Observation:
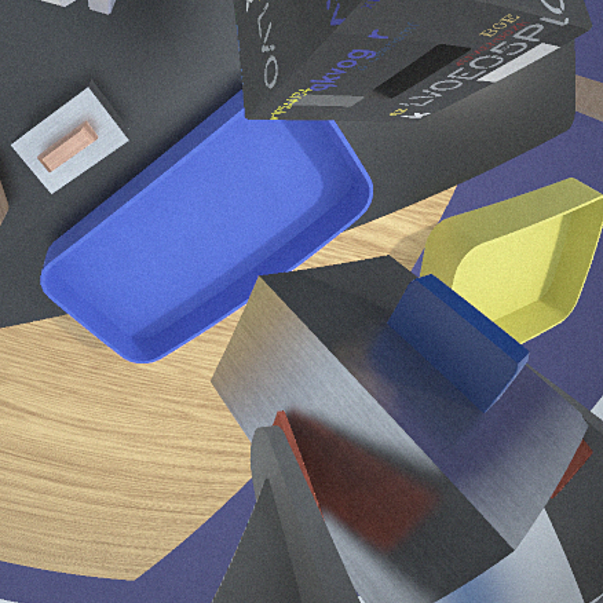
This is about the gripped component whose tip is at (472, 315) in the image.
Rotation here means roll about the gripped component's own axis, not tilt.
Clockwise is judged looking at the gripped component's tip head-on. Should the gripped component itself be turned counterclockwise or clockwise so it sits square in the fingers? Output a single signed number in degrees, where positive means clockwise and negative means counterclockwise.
20
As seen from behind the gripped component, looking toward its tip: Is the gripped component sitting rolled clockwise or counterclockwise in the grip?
clockwise
